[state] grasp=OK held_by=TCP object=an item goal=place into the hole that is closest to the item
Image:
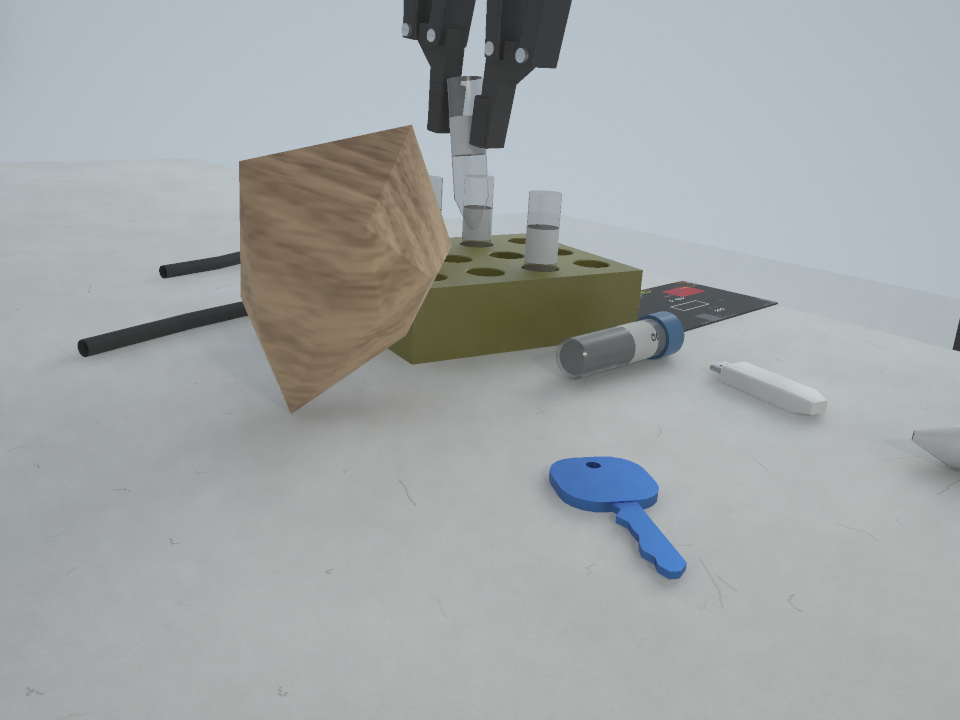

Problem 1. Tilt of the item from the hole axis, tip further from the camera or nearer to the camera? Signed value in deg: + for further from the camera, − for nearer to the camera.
-8

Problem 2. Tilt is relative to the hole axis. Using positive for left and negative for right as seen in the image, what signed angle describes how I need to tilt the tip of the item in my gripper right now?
6°

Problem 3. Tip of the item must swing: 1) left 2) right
1

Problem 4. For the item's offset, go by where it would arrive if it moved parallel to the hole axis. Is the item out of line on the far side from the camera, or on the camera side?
On the camera side, 5.9 mm.
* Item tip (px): (473, 229)
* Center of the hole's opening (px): (485, 271)
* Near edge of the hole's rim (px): (485, 276)
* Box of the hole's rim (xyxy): [466, 267, 504, 276]
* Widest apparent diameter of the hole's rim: 39 px
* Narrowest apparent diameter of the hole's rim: 8 px
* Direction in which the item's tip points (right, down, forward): [0.06, 0.98, 0.19]
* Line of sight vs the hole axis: 78°
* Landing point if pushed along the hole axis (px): (471, 274)
